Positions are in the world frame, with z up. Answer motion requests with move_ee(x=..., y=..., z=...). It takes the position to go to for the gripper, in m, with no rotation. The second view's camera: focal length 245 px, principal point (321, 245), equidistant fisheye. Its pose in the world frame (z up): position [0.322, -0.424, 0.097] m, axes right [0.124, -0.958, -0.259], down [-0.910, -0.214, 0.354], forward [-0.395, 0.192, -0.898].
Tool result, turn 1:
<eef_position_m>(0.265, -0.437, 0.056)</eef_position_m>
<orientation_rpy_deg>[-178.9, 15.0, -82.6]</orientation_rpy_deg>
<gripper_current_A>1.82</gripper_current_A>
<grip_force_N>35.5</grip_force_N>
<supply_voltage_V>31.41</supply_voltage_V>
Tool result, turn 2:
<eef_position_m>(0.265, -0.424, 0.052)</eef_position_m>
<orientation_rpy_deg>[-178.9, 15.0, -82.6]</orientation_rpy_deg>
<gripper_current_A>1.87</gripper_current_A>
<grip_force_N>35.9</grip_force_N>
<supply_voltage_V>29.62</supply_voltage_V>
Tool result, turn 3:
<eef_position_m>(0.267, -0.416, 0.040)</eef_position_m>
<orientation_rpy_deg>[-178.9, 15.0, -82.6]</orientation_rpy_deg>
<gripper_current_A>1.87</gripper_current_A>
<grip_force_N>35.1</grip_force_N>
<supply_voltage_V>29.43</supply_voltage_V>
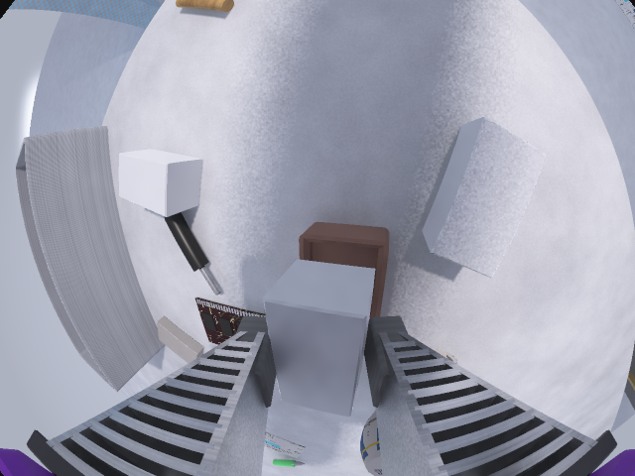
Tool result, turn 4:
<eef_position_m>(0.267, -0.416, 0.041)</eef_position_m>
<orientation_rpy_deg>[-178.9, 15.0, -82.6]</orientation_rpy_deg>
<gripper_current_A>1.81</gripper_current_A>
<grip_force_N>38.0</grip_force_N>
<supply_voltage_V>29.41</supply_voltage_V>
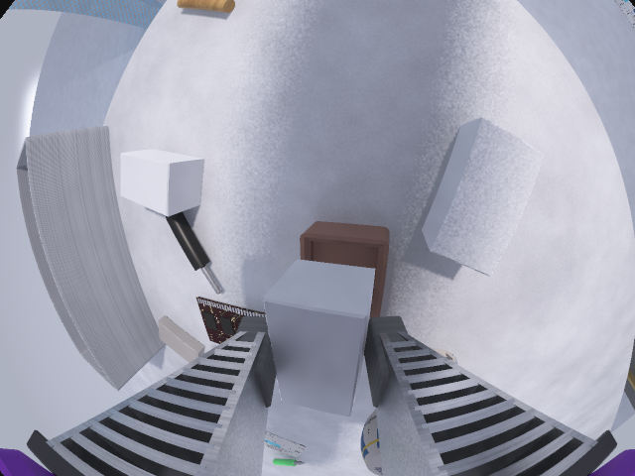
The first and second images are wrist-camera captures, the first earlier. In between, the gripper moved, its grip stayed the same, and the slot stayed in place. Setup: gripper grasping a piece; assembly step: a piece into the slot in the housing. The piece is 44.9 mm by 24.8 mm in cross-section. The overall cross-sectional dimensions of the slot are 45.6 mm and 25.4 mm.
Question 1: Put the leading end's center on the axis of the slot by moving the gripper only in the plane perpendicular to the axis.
move_ee(x=0.267, y=-0.416, z=0.041)
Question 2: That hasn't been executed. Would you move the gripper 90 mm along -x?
move_ee(x=0.177, y=-0.416, z=0.041)
